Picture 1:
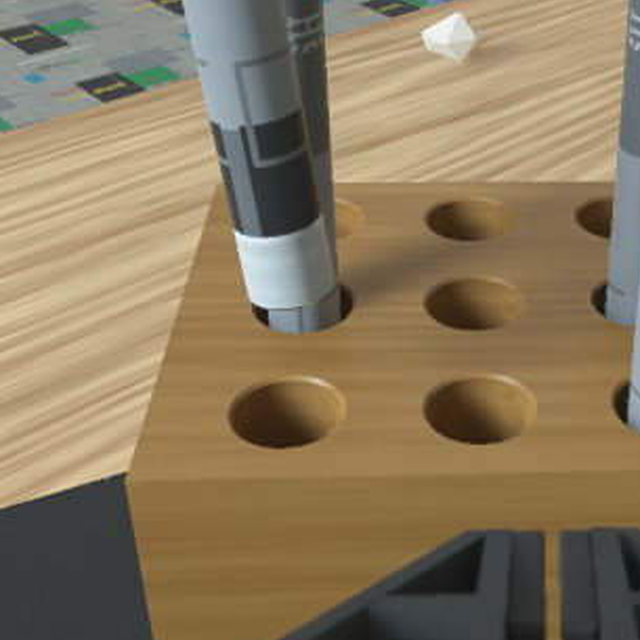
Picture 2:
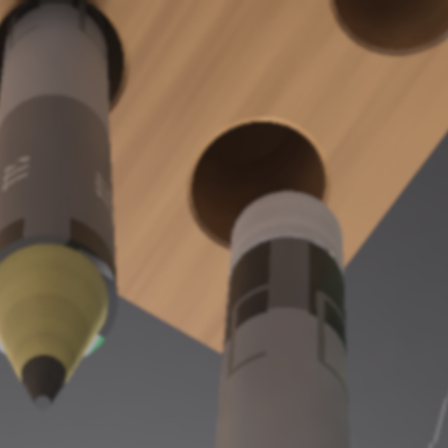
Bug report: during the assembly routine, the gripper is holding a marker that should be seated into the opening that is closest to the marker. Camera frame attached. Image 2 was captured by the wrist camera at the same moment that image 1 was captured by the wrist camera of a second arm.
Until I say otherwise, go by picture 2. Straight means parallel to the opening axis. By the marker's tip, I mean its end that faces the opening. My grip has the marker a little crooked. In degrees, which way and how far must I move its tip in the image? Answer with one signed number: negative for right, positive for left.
7°
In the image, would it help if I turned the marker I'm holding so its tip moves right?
No
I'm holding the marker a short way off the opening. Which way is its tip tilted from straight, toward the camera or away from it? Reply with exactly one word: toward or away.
toward
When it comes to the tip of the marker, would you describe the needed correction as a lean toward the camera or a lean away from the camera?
Away
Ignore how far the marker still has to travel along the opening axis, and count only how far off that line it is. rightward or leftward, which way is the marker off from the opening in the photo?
rightward
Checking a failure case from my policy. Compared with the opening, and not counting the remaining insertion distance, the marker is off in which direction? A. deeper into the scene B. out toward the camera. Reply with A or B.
B
